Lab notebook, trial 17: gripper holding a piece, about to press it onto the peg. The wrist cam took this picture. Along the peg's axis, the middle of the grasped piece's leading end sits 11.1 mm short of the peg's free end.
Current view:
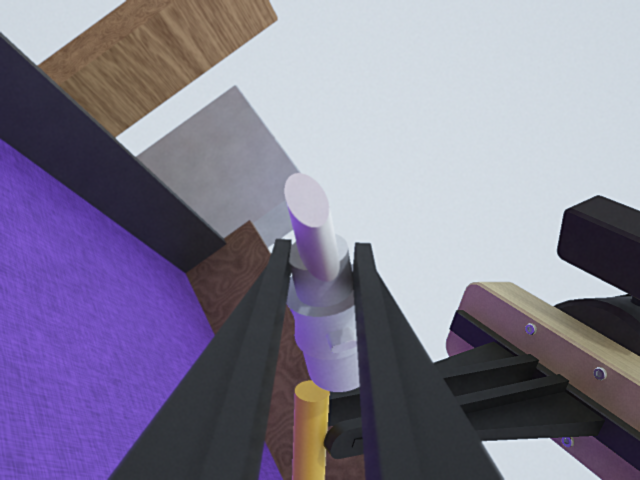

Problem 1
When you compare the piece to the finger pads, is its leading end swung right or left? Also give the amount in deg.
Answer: 11° right
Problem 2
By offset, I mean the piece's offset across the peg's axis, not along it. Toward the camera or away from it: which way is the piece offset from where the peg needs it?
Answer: Toward
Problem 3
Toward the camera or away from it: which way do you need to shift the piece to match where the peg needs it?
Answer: Away
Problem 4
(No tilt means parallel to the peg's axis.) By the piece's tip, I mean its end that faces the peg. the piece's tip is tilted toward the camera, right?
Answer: no
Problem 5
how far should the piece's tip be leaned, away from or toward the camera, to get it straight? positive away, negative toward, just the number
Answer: -15°
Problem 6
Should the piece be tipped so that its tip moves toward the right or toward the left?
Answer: Its tip should move toward the left.
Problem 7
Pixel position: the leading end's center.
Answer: (341, 365)
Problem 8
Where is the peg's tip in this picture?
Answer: (312, 390)
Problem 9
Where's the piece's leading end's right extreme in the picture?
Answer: (375, 362)
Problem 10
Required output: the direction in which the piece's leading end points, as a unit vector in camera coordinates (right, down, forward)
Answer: [0.17, 0.80, 0.57]
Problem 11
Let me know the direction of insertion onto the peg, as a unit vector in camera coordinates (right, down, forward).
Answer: [-0.04, 0.93, 0.36]
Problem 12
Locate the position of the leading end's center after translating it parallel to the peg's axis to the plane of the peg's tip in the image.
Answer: (339, 397)
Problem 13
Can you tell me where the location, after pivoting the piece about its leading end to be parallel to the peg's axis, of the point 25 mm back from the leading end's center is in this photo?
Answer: (346, 285)
